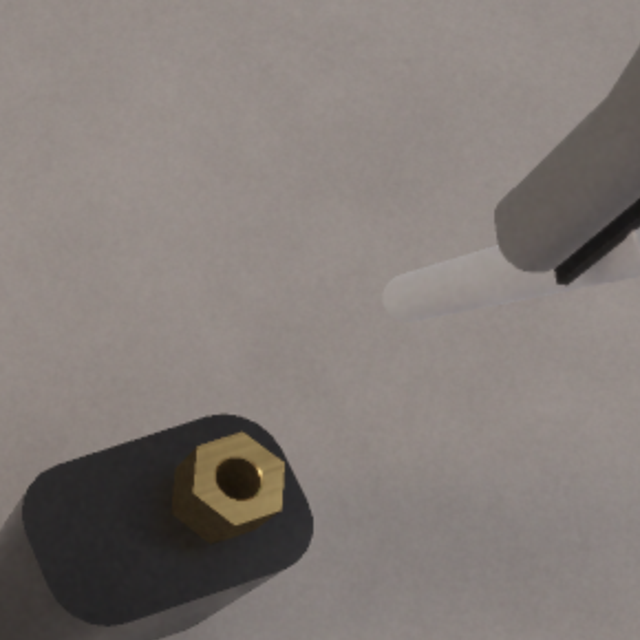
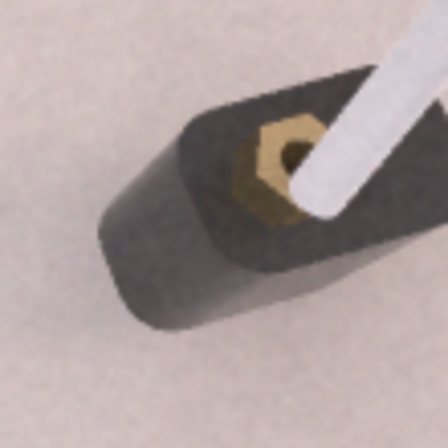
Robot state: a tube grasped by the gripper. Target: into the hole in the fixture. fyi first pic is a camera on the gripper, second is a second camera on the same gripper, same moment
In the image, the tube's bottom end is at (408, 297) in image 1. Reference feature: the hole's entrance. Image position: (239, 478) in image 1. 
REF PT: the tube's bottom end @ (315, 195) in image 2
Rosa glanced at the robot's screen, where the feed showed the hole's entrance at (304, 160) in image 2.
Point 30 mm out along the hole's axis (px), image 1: (324, 403)
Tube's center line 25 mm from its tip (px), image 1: (492, 276)
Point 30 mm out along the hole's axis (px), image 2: (406, 84)
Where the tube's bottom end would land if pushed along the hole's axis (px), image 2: (223, 257)
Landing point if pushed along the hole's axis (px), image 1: (312, 386)
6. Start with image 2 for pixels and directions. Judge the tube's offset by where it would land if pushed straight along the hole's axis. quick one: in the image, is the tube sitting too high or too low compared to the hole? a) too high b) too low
b
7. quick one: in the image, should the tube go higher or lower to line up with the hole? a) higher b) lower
a
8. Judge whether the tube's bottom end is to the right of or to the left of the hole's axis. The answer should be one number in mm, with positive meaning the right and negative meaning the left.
-13.1
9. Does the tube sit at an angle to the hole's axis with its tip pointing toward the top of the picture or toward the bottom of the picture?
Down
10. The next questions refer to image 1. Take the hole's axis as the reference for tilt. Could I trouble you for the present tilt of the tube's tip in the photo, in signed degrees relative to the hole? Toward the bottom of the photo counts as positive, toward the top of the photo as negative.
-20°
